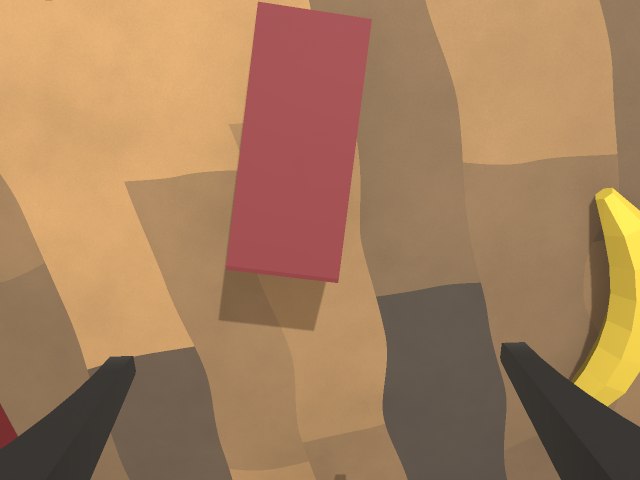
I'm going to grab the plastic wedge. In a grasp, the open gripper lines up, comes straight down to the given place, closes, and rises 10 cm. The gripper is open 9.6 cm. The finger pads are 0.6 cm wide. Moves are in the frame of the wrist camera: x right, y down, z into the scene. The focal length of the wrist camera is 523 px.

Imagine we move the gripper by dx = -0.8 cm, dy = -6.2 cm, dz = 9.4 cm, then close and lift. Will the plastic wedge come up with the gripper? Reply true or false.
false

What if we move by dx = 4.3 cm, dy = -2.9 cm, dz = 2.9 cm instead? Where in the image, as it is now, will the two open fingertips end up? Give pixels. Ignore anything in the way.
[303, 248] and [605, 238]

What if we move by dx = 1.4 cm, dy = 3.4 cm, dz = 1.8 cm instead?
[203, 465] and [526, 453]

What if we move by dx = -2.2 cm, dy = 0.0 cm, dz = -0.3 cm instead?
[43, 366] and [419, 353]

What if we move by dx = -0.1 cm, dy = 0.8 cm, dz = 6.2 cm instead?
[190, 346] and [442, 337]

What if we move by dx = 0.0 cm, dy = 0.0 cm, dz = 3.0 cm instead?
[167, 341] and [468, 330]

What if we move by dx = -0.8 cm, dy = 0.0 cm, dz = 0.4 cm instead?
[109, 359] and [464, 347]

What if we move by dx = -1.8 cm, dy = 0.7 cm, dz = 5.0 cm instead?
[135, 349] and [403, 340]
